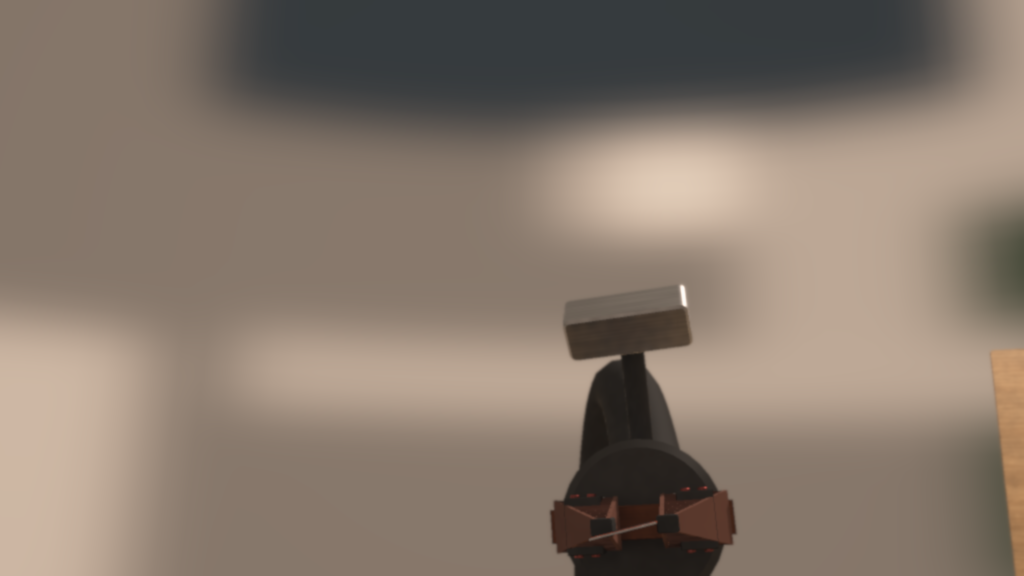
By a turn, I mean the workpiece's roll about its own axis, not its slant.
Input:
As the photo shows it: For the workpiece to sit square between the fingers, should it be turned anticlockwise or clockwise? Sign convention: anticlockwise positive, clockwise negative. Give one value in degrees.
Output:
-11
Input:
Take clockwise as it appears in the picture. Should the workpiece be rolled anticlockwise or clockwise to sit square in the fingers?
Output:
clockwise
